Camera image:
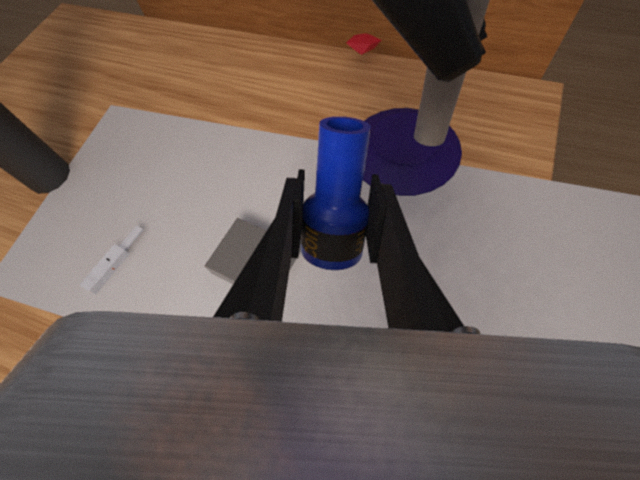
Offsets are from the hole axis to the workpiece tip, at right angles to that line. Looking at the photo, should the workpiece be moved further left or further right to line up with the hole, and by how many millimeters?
Further left, 25 mm
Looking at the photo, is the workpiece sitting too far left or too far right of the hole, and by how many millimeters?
Too far right, 25 mm
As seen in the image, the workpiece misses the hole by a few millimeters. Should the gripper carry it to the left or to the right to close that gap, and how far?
To the left, 25 mm
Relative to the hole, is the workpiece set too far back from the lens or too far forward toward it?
Too far forward toward the lens, 11 mm.
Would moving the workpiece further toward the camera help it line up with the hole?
No
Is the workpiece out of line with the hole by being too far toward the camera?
Yes
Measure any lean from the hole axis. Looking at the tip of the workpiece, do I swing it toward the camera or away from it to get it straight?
Toward
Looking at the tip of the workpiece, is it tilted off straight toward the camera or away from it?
Away
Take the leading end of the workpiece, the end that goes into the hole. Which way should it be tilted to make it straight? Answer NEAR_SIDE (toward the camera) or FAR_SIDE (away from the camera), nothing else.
NEAR_SIDE
